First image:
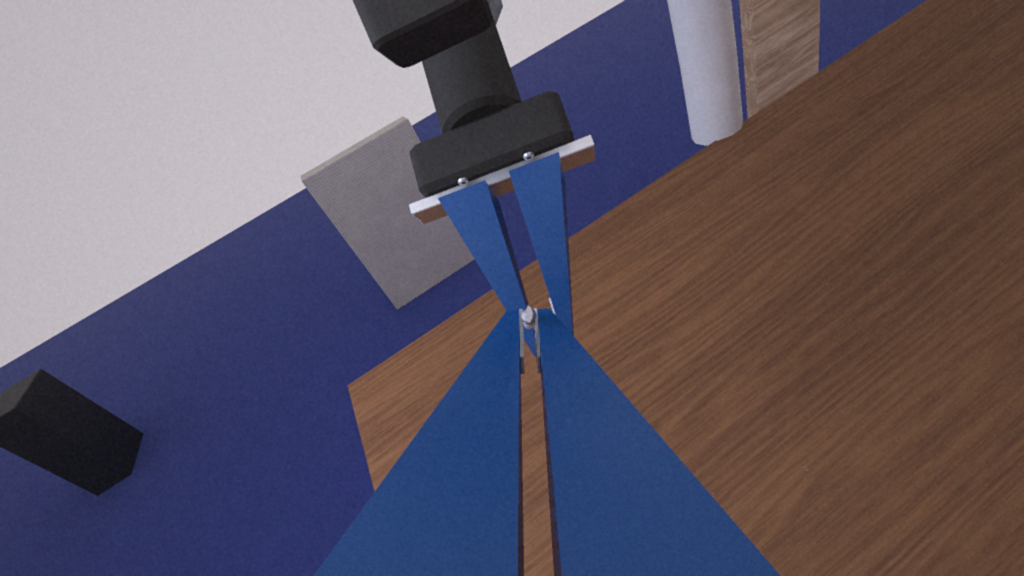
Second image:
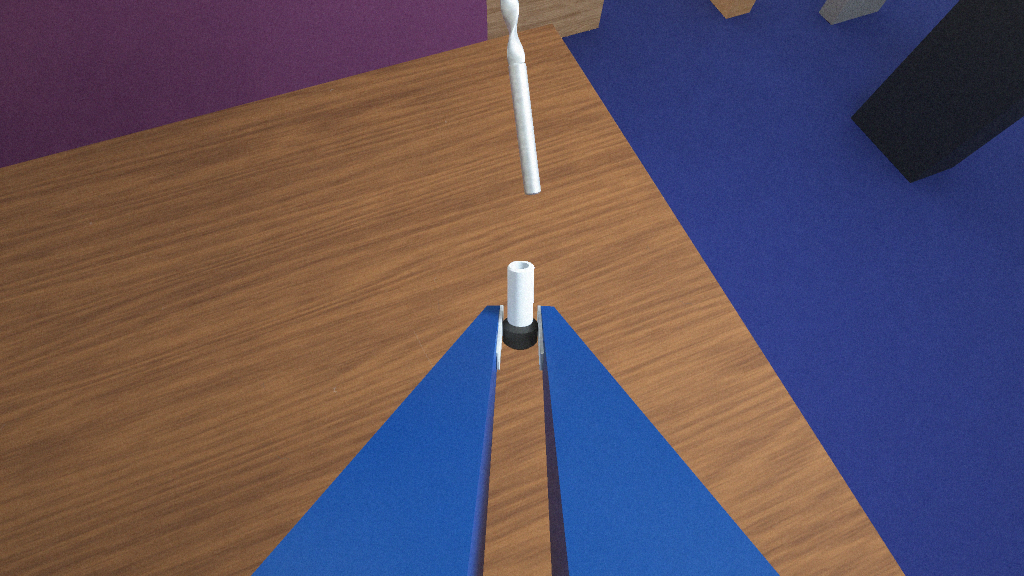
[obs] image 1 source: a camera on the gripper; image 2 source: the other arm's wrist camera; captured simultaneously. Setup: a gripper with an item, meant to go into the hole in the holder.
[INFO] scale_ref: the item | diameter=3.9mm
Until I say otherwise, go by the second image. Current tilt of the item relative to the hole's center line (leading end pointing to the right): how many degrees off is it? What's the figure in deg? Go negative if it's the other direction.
+8

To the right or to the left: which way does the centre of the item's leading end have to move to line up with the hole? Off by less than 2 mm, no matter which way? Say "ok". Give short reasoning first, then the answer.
Leading end at [532, 193], hole at [520, 265]
Gap along the axis ≈ 19.7 mm
Pushed straight in, it lands at [530, 269]
Its miss has a component of 10.0 px to the right
Scale that way ≈ 3.88 px/mm
Offset = 10.0 / 3.88 = 2.6 mm
Answer: left

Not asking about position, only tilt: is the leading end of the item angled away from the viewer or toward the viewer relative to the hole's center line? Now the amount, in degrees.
toward, 7 degrees

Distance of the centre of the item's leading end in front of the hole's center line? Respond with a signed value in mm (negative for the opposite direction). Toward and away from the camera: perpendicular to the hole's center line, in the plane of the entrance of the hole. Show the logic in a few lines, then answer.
Leading end at [532, 193], hole at [520, 265]
Gap along the axis ≈ 19.7 mm
Pushed straight in, it lands at [530, 269]
Its miss has a component of 3.7 px toward the viewer
Scale that way ≈ 1.62 px/mm
Offset = 3.7 / 1.62 = 2.3 mm
Answer: +2.3
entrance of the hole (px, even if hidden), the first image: [544, 332]
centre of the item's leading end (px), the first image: [528, 323]
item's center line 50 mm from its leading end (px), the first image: [528, 316]
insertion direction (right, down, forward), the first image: [0.23, 0.19, 0.96]
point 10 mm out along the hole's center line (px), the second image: [521, 229]
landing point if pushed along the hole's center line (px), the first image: [536, 329]

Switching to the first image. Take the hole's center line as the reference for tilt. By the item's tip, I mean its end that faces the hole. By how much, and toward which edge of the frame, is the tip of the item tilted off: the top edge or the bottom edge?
5° toward the top edge
